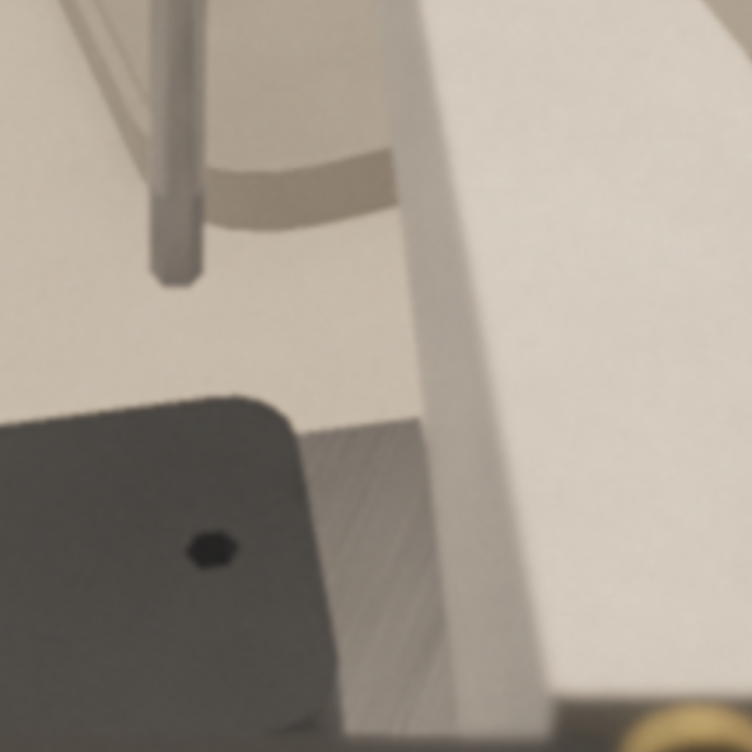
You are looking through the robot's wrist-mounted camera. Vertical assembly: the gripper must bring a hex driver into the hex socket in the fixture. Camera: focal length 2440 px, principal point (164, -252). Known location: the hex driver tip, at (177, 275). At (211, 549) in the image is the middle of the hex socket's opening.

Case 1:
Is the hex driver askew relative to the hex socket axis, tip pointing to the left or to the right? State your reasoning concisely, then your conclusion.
Tip at (177, 275)
20 mm back along its center line: (177, 87)
If it were straight, that would be at (154, 89)
The difference has a component of 23.1 px to the right
At about 11.65 px/mm, that's 23.1 / 11.65 = 2.0 mm
Its top leans asin(2.0 / 20) = 6° that way, so its tip points to the left
Answer: left

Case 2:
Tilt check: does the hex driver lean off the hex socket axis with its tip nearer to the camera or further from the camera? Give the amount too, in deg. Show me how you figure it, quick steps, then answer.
If it were straight, the hex driver would be seen about 52° from end-on
It's seen about 52° from end-on
Its top leans 52 - 52 = 0°
Answer: 0°

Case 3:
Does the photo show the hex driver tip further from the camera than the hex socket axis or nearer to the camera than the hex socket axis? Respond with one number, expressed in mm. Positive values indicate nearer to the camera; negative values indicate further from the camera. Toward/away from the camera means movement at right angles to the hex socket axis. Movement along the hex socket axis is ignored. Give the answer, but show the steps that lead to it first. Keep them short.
Tip at (177, 275), hex socket at (211, 549)
Gap along the axis ≈ 24.3 mm
Pushed straight in, it lands at (201, 482)
Its miss has a component of 68.6 px further from the camera
Scale that way ≈ 7.84 px/mm
Offset = 68.6 / 7.84 = 8.8 mm
Answer: -8.8

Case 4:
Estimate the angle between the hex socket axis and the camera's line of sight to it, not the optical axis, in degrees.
46°

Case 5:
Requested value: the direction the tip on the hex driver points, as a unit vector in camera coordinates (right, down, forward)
[0.00, 0.90, 0.43]

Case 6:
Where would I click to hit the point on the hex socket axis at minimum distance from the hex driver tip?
(186, 339)
